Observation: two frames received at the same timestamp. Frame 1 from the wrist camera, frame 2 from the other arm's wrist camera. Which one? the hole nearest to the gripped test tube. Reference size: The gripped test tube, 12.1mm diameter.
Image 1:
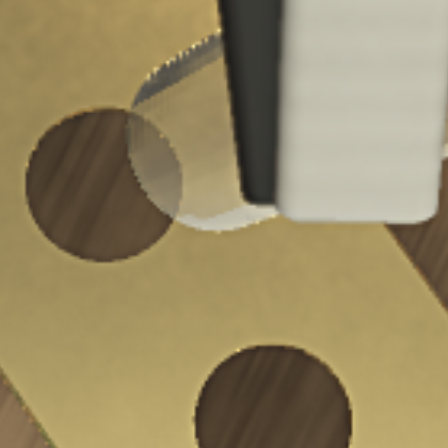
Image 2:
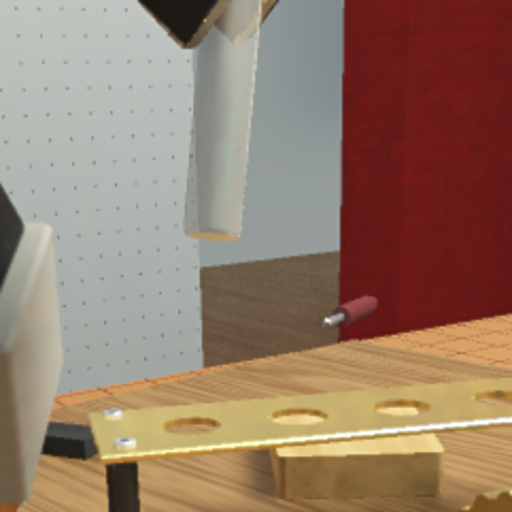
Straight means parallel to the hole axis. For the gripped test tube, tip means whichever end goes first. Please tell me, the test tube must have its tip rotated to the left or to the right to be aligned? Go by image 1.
To the right.
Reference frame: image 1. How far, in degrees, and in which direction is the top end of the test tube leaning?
16° to the right
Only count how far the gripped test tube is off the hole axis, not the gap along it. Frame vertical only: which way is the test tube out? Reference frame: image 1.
Toward the bottom
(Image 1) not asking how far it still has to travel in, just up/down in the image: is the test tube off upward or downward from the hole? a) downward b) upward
a
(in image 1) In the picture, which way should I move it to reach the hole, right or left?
left
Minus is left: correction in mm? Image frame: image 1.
-5.8 mm
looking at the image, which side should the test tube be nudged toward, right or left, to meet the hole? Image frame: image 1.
left
